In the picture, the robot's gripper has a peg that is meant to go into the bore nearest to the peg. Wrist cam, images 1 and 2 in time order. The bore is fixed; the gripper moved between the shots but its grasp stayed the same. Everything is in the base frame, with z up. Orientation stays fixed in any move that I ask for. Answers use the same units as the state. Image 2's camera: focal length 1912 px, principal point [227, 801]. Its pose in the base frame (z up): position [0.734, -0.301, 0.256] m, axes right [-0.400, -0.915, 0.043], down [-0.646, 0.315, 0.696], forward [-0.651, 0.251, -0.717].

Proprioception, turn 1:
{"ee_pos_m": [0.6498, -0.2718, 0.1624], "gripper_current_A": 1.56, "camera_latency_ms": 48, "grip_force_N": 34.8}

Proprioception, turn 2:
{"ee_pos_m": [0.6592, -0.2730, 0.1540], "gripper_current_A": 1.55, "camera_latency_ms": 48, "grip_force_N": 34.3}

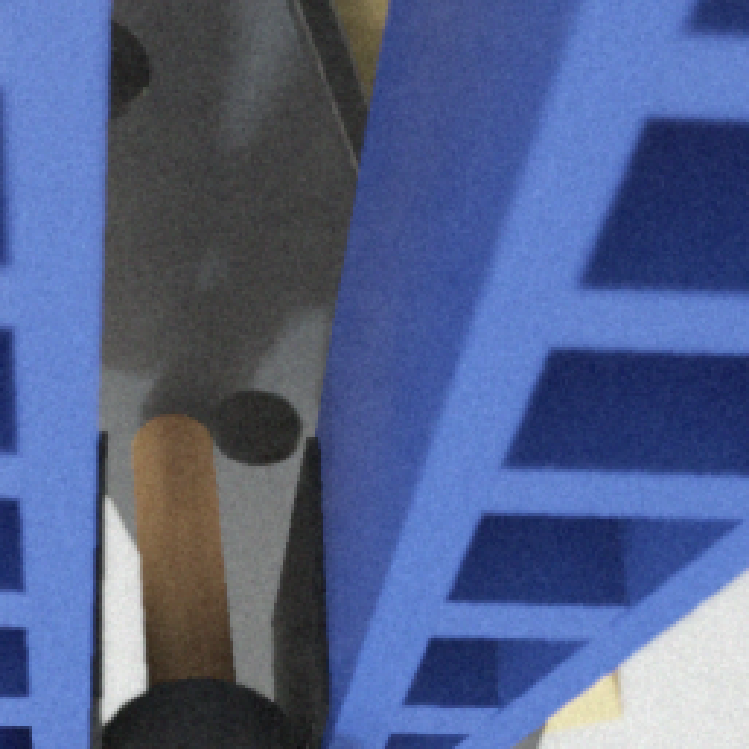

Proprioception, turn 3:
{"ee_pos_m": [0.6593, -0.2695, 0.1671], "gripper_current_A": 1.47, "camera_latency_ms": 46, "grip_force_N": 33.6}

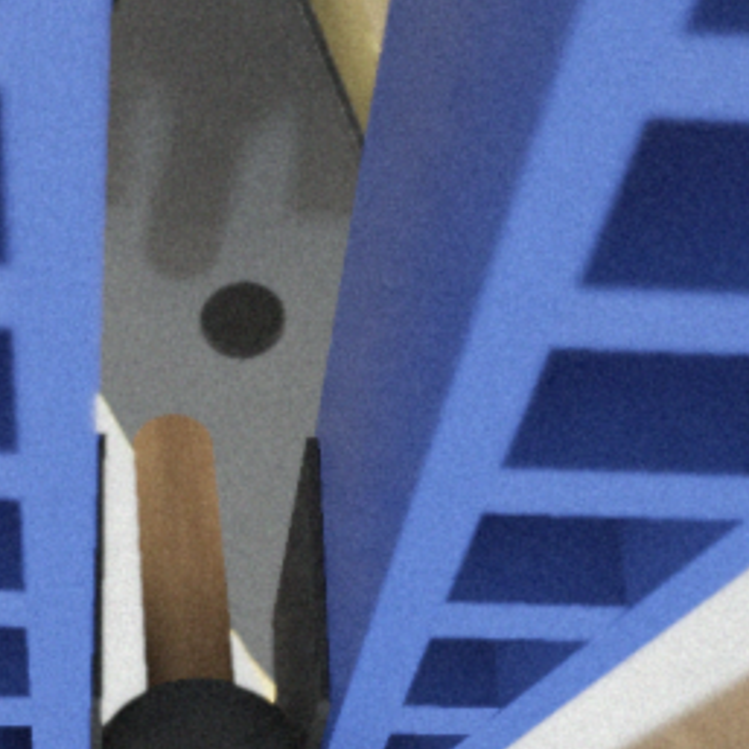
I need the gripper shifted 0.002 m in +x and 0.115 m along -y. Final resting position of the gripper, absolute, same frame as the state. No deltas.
[0.6613, -0.3845, 0.1671]

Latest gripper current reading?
1.47 A

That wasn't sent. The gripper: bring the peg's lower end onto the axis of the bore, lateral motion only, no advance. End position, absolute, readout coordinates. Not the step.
[0.6579, -0.2749, 0.1671]
